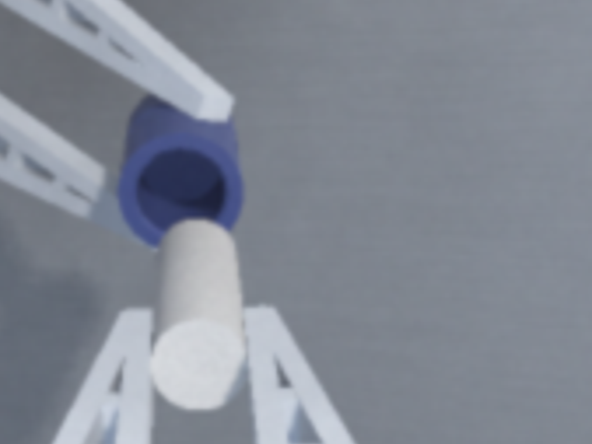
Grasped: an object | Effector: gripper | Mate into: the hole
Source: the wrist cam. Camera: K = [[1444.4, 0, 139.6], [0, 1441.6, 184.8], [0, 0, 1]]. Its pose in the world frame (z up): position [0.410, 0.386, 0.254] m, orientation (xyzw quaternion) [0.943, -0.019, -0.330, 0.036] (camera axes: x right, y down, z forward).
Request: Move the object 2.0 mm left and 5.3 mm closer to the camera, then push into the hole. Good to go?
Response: Yes. It's already straight, so go ahead.
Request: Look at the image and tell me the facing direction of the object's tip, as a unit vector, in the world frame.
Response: [-0.57, 0.24, -0.79]
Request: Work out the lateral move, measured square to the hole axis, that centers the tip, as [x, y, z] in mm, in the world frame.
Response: [-0.7, 5.3, 2.1]
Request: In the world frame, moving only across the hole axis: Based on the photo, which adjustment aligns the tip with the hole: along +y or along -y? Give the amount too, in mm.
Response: 5.3 mm +y
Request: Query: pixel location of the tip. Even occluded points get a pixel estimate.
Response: [196, 255]
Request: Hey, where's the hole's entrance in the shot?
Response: [180, 194]
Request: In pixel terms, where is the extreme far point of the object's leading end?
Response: [196, 289]
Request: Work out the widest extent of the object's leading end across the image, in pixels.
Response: 72
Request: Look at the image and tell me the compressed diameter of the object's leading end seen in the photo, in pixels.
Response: 67
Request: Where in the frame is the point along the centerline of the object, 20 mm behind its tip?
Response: [197, 311]
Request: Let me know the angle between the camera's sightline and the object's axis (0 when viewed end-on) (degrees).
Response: 20
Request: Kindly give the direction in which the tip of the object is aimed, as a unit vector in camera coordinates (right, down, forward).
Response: [0.03, -0.29, 0.96]
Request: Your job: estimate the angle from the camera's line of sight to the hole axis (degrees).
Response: 17
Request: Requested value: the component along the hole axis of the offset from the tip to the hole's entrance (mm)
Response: 10.8
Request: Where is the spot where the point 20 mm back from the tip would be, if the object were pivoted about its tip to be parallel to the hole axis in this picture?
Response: [197, 311]
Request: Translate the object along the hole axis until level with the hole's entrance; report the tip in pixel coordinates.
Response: [195, 229]
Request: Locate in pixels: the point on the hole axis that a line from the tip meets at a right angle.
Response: [180, 218]
